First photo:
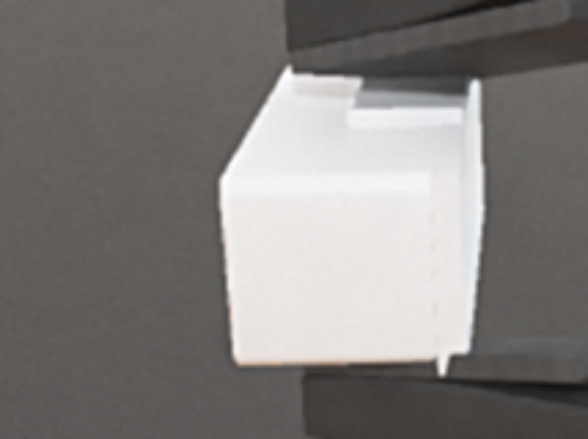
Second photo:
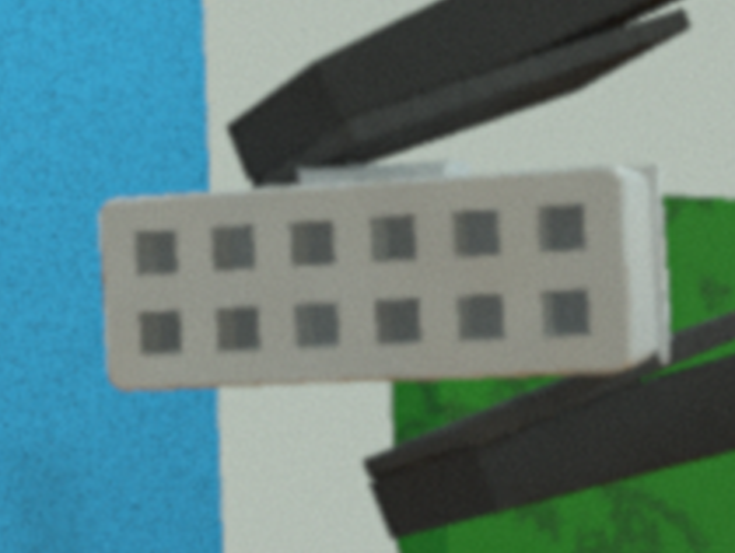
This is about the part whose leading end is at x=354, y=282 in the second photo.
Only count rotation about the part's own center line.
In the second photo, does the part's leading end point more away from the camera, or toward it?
toward
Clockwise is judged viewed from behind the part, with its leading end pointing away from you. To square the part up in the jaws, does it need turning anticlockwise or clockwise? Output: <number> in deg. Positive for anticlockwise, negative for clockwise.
-19
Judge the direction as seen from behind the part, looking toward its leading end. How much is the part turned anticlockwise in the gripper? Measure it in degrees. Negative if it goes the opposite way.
+19
